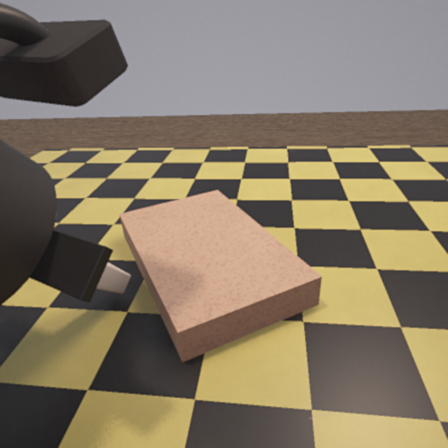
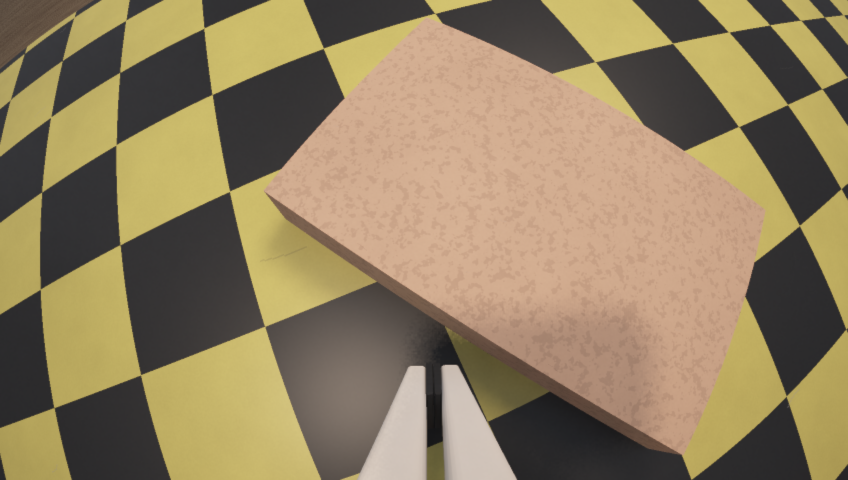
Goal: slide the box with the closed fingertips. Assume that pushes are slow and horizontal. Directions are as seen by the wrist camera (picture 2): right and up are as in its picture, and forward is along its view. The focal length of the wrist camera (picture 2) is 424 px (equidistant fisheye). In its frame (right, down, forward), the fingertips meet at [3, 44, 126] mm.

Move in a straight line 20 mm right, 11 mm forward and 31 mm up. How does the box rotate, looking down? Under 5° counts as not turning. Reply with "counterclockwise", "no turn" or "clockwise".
no turn

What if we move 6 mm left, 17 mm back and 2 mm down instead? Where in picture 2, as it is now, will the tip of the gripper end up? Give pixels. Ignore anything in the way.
[412, 407]
